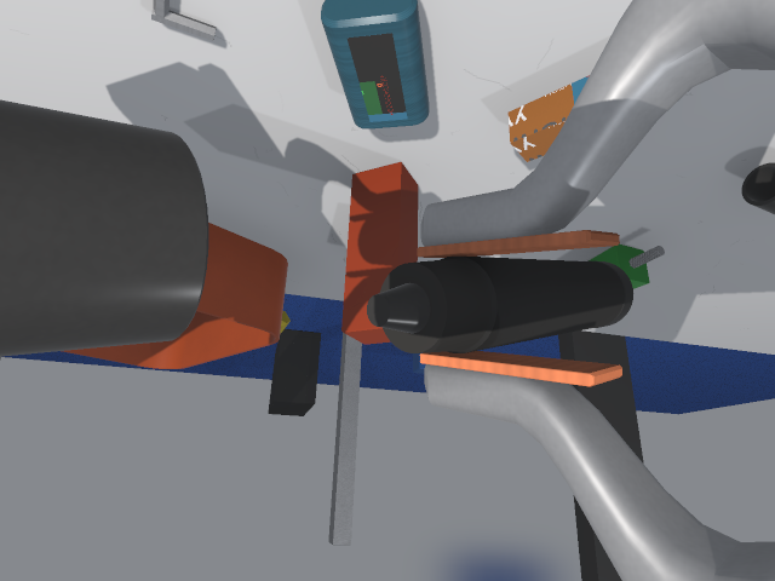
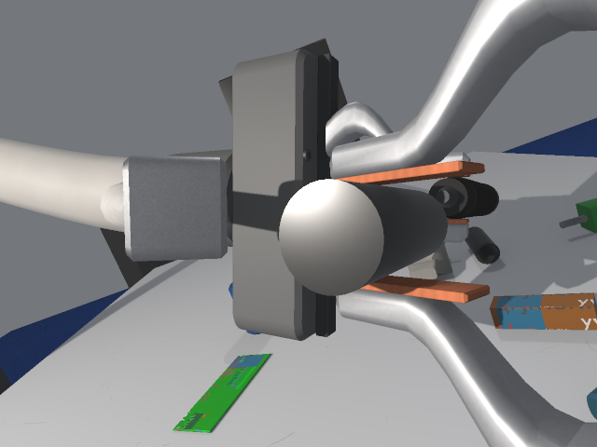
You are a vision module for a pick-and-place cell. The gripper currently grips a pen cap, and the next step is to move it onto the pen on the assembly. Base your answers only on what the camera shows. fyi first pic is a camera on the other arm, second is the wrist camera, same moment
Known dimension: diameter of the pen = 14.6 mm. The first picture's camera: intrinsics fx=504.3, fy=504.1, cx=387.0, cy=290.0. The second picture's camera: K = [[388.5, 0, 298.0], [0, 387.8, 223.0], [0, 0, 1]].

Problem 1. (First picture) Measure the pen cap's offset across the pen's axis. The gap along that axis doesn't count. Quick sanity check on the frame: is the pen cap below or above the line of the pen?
Above
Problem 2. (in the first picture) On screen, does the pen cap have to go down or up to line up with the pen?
Down
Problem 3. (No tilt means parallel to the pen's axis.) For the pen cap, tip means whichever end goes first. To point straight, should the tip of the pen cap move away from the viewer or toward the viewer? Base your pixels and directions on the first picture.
away
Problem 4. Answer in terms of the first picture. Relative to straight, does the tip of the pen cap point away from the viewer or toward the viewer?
toward
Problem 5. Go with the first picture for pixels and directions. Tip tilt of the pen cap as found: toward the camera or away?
As found, the tip is tilted 3° toward the camera.
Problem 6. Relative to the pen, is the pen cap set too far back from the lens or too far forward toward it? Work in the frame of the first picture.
Too far forward toward the lens, 1 mm.
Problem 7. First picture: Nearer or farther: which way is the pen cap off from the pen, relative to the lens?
Nearer
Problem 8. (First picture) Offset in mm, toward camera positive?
1 mm
